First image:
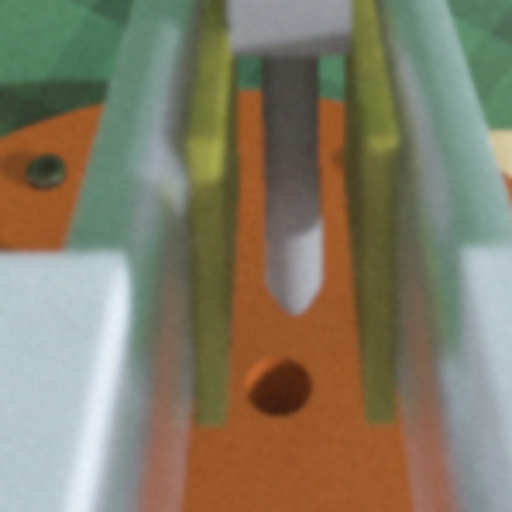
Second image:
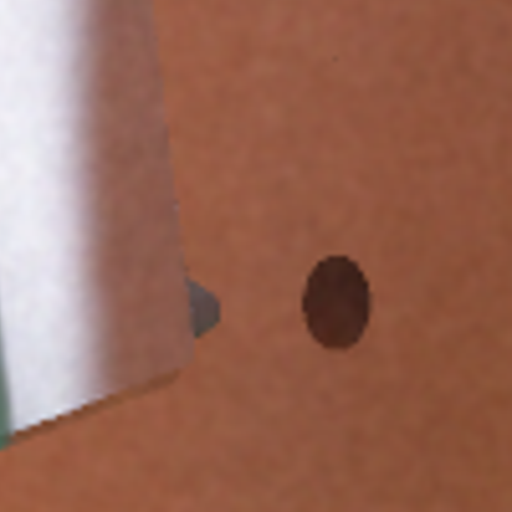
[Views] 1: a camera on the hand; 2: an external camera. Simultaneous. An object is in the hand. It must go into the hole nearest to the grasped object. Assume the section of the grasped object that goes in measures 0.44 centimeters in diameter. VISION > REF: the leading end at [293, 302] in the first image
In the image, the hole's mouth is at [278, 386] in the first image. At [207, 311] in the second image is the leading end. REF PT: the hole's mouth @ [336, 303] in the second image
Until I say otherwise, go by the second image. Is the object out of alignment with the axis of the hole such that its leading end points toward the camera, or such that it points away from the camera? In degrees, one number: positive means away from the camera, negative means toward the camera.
0
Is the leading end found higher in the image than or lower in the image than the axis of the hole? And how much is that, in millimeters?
Lower, 1 mm
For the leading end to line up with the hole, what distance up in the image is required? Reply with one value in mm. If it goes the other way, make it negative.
1
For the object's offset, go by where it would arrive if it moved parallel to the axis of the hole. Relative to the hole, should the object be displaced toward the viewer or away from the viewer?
Toward the viewer
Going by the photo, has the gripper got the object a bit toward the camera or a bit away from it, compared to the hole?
A bit away from the camera, 1 mm.
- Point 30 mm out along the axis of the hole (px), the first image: [272, 119]
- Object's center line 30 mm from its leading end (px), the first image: [289, 15]
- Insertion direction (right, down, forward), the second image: [0.76, 0.08, 0.64]
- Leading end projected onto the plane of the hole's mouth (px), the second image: [319, 312]
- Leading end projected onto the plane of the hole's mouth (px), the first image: [295, 378]
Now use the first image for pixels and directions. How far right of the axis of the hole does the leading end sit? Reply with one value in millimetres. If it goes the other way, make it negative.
1
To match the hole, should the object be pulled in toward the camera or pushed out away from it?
Pulled in
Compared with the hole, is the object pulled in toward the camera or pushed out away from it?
Pushed out
